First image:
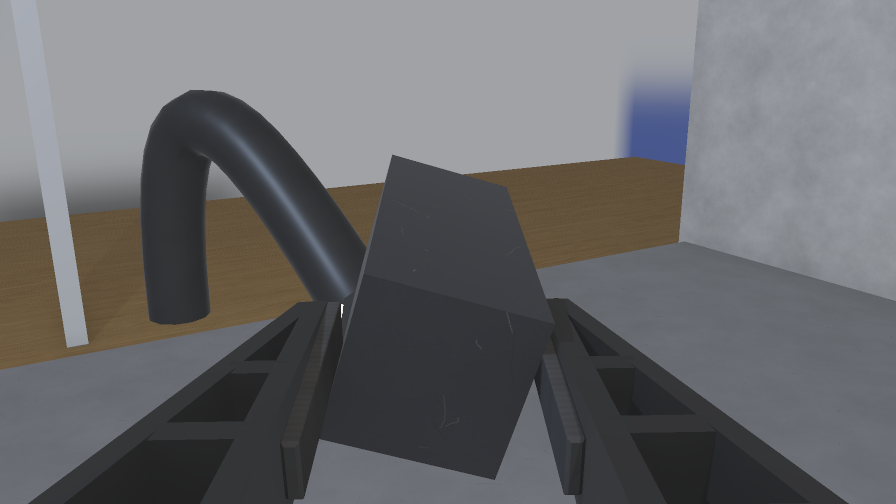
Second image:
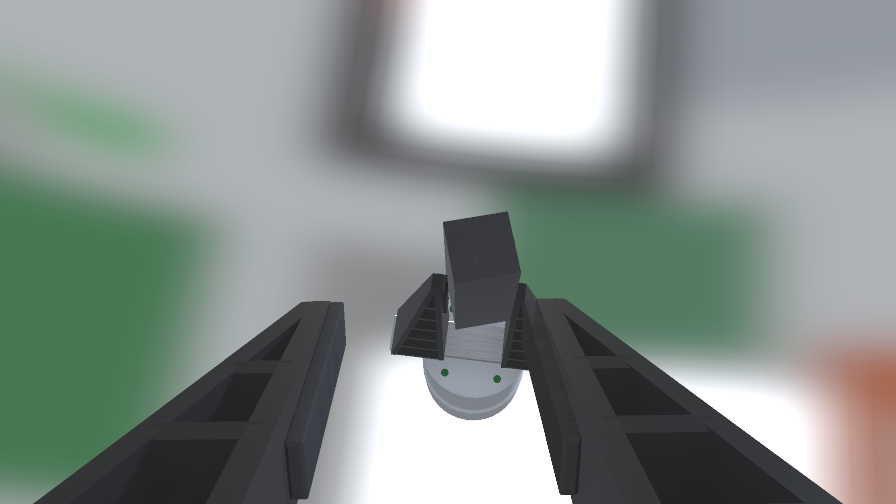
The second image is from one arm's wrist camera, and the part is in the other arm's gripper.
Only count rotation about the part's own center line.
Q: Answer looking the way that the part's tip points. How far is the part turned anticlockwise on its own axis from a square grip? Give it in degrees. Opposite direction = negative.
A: -16.8
